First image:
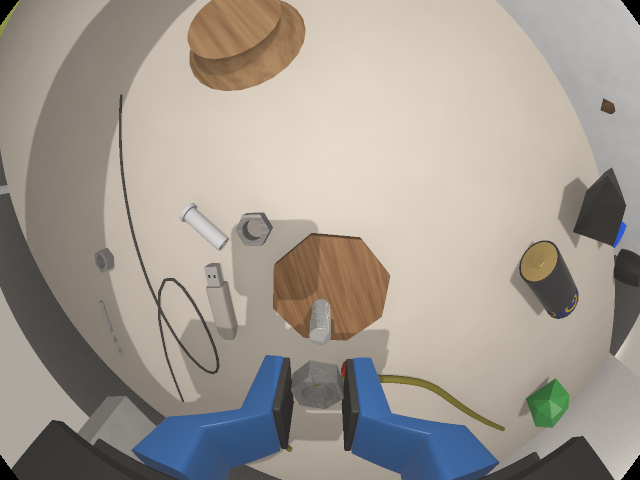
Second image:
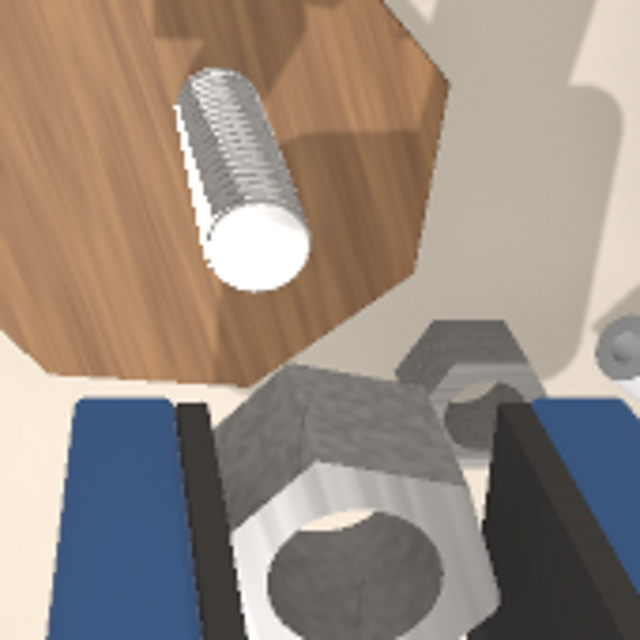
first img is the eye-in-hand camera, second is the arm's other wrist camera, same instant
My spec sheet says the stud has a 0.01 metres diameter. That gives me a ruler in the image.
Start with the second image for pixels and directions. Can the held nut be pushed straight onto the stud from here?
Yes. It's lined up and straight, so slide it straight on.
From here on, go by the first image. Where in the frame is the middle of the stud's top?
(320, 336)
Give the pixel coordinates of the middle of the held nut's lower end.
(318, 377)
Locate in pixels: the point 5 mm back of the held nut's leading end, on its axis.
(318, 387)
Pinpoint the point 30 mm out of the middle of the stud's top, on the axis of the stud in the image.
(318, 386)
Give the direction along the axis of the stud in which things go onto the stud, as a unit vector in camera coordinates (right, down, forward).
[0.02, -0.23, 0.97]
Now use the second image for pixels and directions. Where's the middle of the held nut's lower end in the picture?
(322, 468)
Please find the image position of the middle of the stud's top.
(258, 247)
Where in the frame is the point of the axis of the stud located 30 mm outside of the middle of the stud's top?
(339, 526)
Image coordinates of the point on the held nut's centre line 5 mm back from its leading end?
(340, 531)
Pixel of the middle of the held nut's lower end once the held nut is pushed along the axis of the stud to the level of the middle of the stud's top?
(258, 247)
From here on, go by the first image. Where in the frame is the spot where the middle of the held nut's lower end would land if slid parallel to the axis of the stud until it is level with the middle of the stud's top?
(320, 336)
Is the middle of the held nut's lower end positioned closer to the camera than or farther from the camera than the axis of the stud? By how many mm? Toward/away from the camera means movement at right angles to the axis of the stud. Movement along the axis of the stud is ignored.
0.0 mm
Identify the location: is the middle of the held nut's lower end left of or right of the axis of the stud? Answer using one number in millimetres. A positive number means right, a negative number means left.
0.0
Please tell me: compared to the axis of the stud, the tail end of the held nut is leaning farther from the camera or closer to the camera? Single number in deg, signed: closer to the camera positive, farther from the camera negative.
0.0
